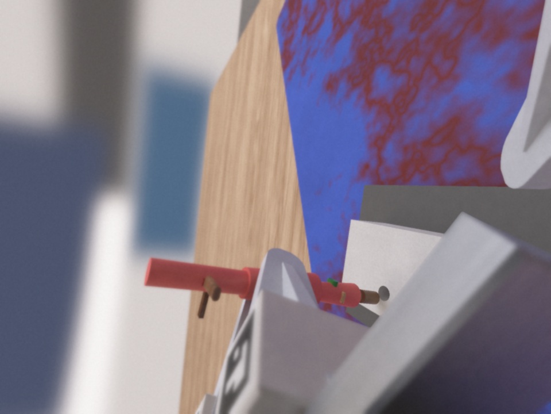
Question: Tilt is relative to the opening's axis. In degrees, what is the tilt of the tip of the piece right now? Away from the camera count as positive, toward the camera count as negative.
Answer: +7°
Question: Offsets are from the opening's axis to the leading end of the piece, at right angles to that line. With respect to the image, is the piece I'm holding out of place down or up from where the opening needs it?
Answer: down
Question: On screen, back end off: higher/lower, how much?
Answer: Higher, 6°
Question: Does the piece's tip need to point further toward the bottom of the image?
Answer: No
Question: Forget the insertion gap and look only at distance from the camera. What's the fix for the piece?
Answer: Move it toward the camera.
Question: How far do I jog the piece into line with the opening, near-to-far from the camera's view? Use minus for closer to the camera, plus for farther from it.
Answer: -2.6 mm
